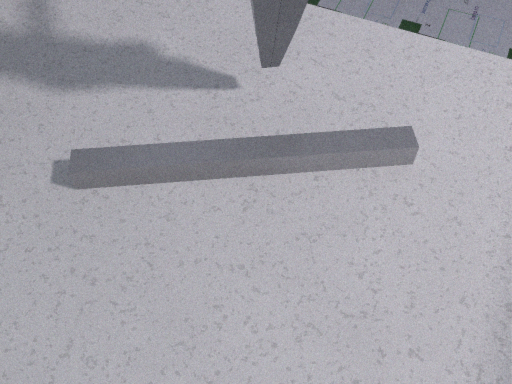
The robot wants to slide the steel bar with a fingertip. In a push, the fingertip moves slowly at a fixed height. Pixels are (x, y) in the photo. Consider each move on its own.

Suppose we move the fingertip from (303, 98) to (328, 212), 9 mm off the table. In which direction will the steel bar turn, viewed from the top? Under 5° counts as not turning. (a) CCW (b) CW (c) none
b

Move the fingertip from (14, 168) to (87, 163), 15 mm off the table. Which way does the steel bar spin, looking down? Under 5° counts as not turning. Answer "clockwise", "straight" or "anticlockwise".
straight
